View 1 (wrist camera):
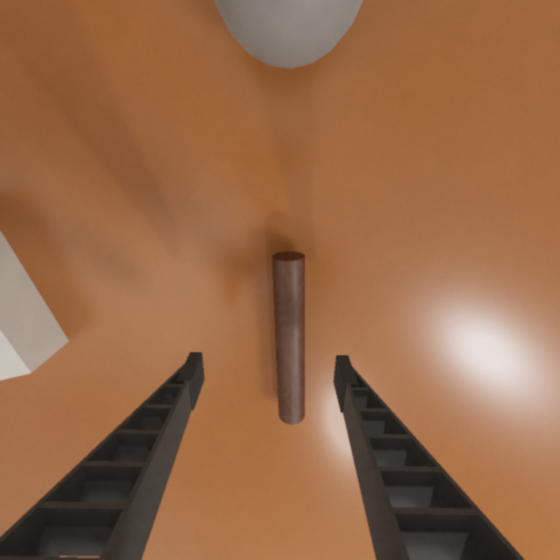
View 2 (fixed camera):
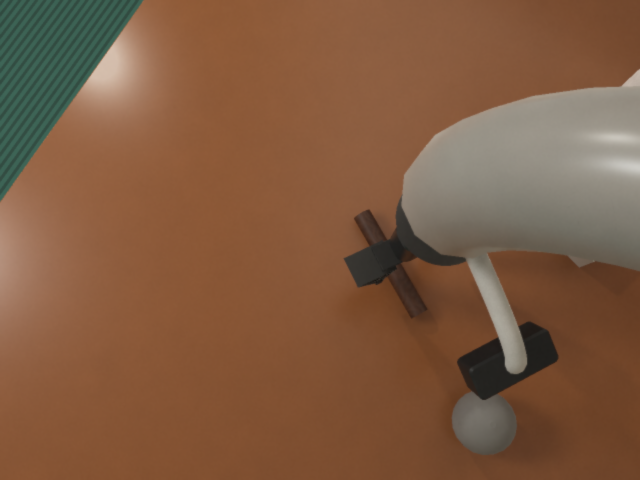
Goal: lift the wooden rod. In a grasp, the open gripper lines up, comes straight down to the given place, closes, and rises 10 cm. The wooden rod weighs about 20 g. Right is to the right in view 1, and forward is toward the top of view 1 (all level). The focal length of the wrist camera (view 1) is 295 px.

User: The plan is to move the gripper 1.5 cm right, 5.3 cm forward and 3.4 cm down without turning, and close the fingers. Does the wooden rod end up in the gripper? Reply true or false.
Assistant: true

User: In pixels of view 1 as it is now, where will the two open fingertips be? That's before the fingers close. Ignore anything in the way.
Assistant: (235, 251) and (357, 253)

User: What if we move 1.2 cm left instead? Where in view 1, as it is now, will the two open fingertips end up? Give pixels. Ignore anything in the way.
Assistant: (181, 366) and (312, 368)
